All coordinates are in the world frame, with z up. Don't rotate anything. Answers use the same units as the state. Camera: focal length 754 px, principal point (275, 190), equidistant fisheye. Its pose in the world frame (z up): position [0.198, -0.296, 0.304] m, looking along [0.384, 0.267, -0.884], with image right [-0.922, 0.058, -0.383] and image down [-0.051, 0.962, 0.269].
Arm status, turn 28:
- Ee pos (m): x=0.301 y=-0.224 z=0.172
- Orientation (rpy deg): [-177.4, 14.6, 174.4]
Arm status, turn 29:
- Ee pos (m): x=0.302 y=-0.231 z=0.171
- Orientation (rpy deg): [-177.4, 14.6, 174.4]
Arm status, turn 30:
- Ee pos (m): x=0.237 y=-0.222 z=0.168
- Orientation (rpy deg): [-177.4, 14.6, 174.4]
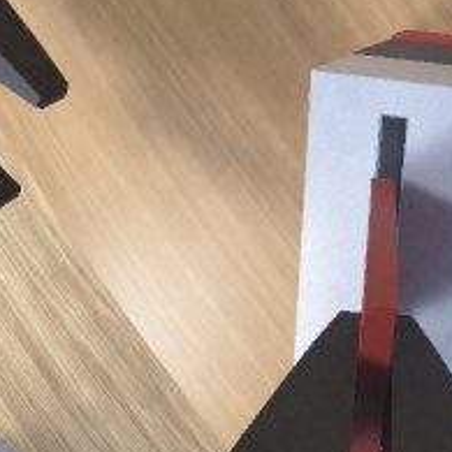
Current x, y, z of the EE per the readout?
x=0.237 y=-0.222 z=0.168
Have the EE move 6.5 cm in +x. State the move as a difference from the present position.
x=0.065 y=0.000 z=0.000
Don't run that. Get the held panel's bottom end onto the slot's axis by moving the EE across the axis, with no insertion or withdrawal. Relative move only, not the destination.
x=-0.002 y=-0.015 z=0.000
